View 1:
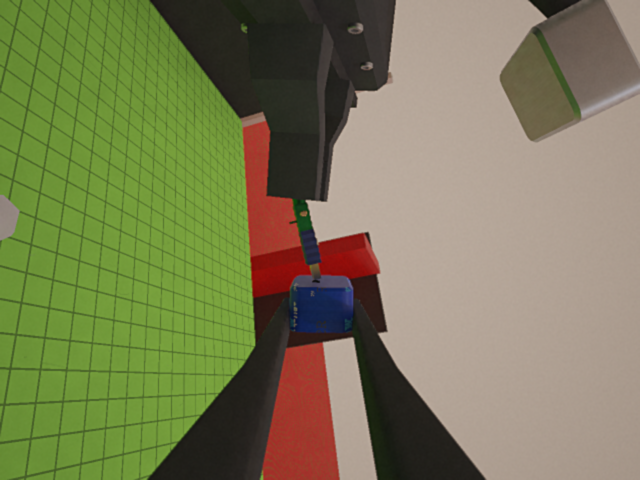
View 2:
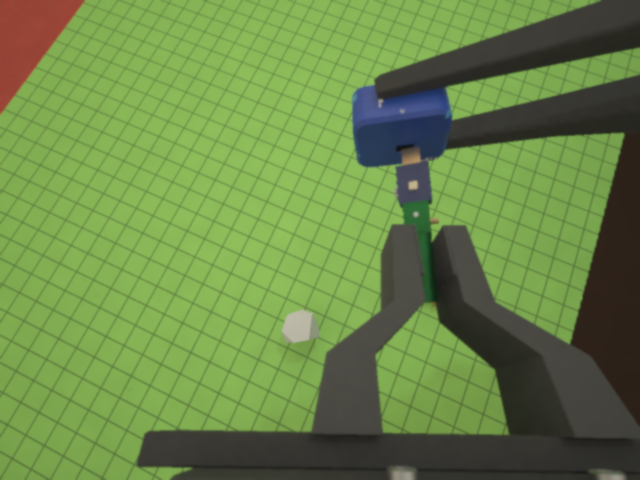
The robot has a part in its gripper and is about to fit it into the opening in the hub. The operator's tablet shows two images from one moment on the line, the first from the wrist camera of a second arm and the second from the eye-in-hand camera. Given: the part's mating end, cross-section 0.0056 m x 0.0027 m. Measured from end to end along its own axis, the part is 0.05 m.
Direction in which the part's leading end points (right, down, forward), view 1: [0.23, 0.97, 0.03]
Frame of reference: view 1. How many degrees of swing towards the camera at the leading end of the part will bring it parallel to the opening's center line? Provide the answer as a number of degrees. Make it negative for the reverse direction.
0
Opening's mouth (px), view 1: (316, 281)
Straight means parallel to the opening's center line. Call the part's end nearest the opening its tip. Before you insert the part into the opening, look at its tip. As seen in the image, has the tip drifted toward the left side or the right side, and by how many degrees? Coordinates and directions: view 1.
The right side, 14 degrees
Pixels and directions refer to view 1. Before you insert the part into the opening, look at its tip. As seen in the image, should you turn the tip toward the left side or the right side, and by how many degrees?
The left side, 14 degrees
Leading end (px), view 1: (316, 278)
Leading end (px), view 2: (410, 149)
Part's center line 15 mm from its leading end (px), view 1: (308, 240)
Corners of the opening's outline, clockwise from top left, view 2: (395, 145), (414, 143), (413, 150), (395, 152)
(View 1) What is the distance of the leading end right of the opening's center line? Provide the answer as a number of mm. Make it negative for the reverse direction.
0
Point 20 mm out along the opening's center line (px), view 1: (316, 230)
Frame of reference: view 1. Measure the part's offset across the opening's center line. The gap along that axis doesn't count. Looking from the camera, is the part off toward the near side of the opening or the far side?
Near side
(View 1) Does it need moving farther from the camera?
Yes.
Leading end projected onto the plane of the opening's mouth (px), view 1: (316, 282)
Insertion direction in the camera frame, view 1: [-0.01, 1.00, 0.04]
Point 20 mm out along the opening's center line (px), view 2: (410, 197)
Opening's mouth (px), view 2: (404, 148)
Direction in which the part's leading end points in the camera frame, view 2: [-0.02, -0.98, 0.22]
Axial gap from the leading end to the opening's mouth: 1 mm
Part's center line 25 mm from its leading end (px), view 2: (417, 221)
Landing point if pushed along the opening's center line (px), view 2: (410, 146)
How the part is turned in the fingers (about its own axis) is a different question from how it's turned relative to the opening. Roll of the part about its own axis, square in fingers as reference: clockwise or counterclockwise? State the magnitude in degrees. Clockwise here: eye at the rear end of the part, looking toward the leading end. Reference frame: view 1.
22° counterclockwise
